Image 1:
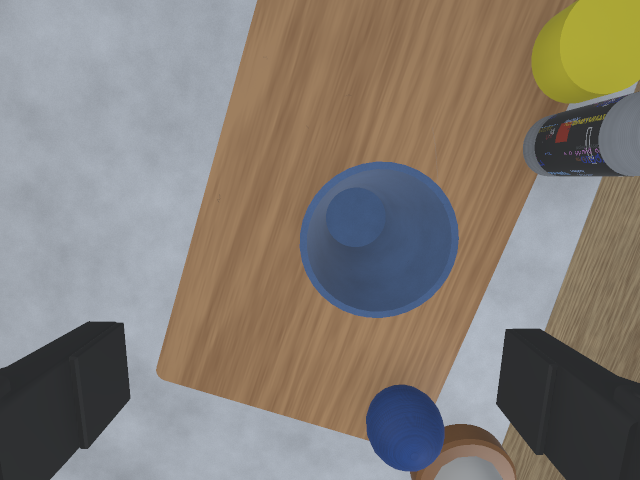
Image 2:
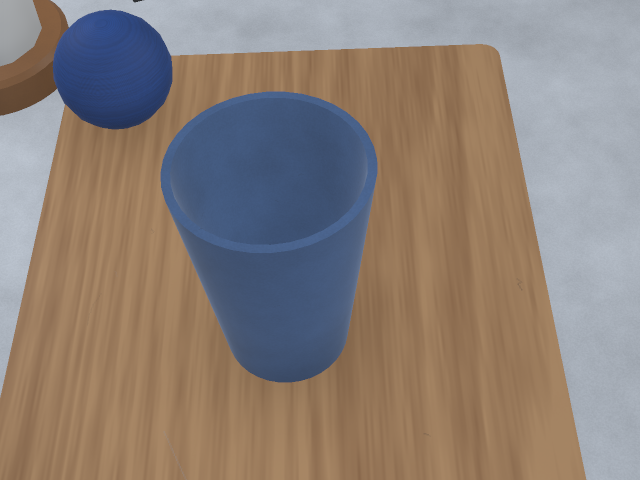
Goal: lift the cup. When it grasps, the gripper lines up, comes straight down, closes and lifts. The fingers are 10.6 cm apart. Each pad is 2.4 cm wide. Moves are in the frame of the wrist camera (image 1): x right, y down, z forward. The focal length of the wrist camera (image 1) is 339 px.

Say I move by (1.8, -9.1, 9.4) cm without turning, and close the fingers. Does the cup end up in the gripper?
No.

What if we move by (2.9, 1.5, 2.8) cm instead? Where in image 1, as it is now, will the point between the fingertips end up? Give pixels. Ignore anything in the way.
(393, 377)

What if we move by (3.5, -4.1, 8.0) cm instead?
(383, 228)

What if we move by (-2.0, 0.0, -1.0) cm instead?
(235, 379)

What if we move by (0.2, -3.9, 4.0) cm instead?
(321, 230)
